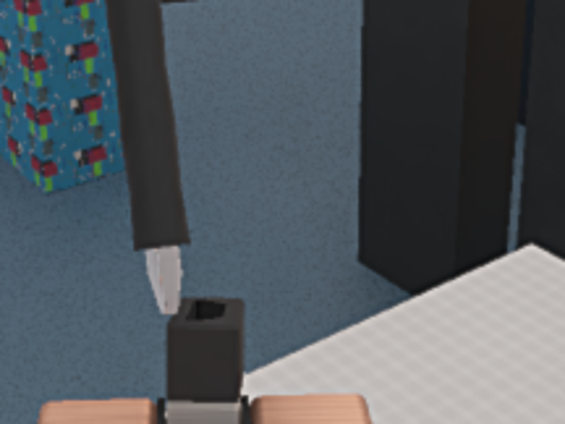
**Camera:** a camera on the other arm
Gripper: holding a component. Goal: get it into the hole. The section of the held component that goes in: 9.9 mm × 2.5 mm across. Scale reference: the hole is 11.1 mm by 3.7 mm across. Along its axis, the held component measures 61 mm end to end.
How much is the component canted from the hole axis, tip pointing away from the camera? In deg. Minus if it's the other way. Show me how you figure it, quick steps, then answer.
If it were straight, the component would be seen about 78° from end-on
It's seen about 86° from end-on
Its rear end leans 86 - 78 = 8° away from the camera, so its tip points toward the camera
So: -8
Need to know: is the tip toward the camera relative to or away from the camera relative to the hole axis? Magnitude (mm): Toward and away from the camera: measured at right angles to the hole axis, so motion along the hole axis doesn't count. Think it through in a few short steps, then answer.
Tip at (170, 312), hole at (207, 310)
Gap along the axis ≈ 0.6 mm
Pushed straight in, it lands at (170, 318)
Its miss has a component of 8.4 px toward the camera
Scale that way ≈ 2.01 px/mm
Offset = 8.4 / 2.01 = 4.2 mm
So: toward, 4.2 mm
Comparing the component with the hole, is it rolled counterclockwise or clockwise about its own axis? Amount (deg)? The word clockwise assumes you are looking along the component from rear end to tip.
counterclockwise, 14°
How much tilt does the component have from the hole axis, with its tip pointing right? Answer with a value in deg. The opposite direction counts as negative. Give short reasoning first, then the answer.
Tip at (170, 312)
30 mm back along its center line: (134, 22)
If it were straight, that would be at (169, 15)
The difference has a component of 35.7 px left
At about 9.71 px/mm, that's 35.7 / 9.71 = 3.7 mm
Its rear end leans asin(3.7 / 30) = 7° that way, so its tip points right
So: 7
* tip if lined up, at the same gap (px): (207, 304)
